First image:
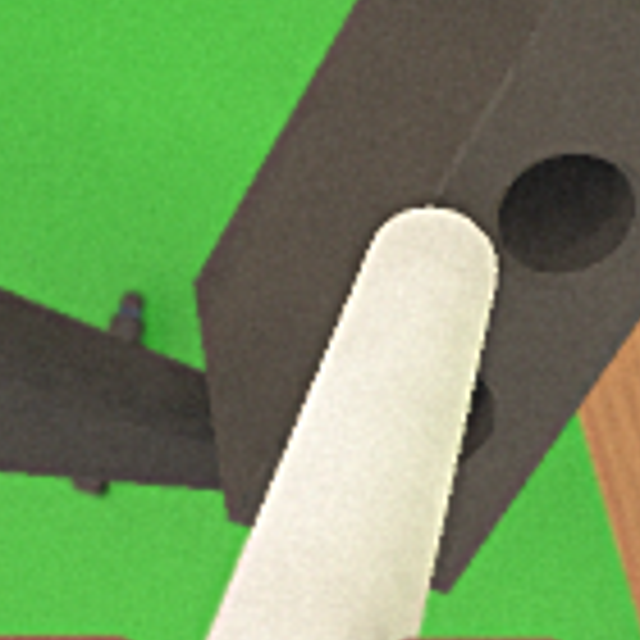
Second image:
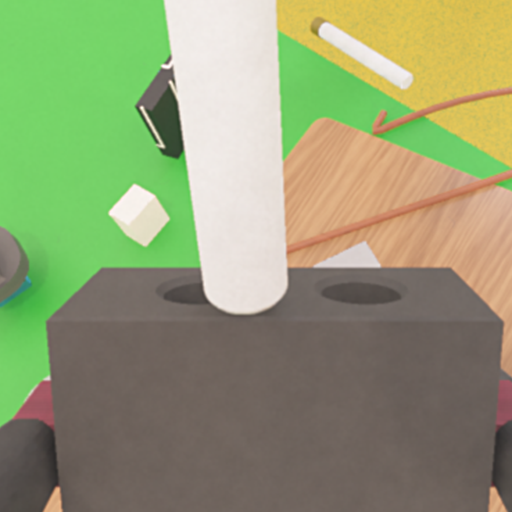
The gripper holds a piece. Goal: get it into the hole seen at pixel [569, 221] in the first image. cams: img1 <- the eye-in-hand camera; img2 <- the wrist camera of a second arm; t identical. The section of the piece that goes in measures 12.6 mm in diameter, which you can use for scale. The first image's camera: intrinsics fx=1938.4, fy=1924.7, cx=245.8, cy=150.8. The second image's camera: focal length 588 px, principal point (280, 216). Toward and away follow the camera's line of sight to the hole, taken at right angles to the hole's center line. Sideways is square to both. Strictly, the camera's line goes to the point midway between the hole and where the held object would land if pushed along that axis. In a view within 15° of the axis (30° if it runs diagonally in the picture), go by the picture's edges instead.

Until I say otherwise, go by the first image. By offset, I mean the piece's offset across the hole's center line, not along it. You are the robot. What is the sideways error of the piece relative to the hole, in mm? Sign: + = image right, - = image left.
-14 mm

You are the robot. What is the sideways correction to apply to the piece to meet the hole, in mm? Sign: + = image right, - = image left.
+14 mm

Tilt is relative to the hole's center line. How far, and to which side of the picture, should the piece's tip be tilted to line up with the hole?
11° to the left

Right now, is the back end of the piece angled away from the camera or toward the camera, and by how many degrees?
Toward the camera, 17 degrees
